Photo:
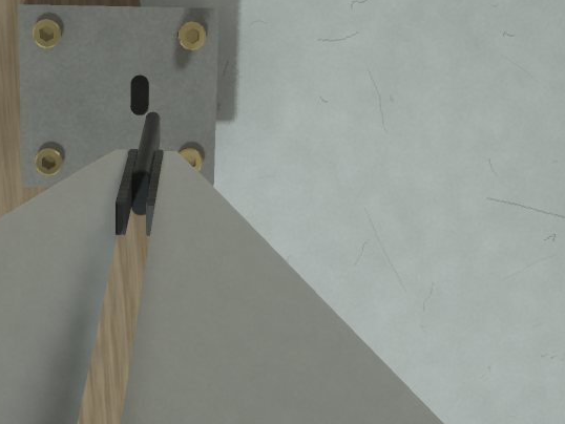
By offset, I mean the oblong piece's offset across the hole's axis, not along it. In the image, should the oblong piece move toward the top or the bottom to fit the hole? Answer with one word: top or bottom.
top
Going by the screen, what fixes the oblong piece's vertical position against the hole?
Bring it higher
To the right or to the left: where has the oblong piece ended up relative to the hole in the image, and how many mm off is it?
To the right, 1.4 mm
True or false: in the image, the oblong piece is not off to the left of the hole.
True
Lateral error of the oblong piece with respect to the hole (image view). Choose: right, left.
Right
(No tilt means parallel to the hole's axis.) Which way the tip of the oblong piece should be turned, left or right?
It should be turned to the left.
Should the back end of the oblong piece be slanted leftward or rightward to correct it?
It should be slanted rightward.
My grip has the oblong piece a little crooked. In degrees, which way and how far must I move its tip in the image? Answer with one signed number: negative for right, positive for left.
8°
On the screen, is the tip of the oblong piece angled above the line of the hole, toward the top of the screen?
Yes
